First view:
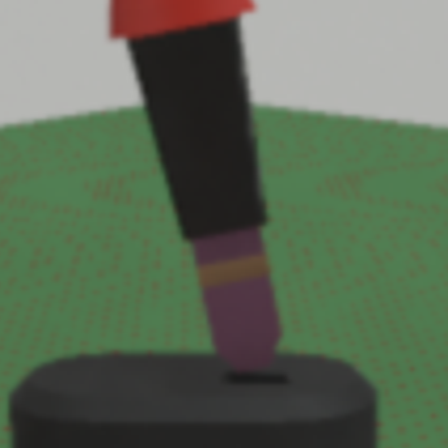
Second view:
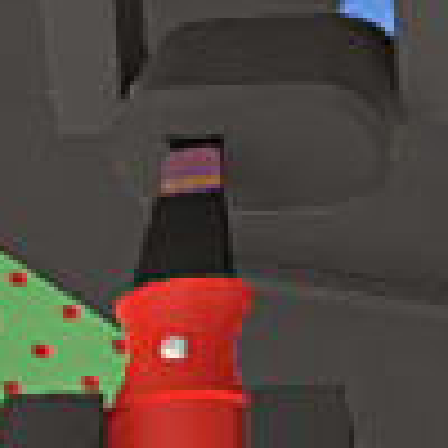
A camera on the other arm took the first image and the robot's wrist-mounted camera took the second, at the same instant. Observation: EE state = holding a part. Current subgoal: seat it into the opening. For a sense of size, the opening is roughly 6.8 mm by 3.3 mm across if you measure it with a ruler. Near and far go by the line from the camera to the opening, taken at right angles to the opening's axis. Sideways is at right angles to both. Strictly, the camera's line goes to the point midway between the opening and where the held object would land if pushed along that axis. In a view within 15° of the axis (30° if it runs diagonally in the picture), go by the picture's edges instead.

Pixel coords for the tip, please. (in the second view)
[195, 153]
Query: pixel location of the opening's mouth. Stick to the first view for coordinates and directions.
[255, 377]
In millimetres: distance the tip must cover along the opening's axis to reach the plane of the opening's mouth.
0.9 mm
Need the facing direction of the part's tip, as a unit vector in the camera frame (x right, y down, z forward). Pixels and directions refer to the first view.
[0.20, 0.97, 0.15]
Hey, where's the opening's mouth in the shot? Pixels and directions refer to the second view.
[197, 150]
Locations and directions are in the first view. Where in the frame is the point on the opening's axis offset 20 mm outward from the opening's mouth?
[254, 156]
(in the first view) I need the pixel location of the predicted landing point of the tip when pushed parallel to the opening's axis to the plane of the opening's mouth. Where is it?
[254, 377]
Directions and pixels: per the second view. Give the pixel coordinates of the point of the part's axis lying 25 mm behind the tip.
[187, 268]
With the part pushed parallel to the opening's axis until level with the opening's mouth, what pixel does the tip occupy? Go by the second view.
[197, 149]
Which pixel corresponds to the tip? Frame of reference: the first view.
[254, 367]
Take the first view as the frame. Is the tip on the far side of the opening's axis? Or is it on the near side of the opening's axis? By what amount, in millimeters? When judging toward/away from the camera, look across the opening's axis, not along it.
0.2 mm to the near side
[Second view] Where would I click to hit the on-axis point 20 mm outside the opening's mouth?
[153, 243]
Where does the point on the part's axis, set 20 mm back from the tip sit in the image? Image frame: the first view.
[209, 150]
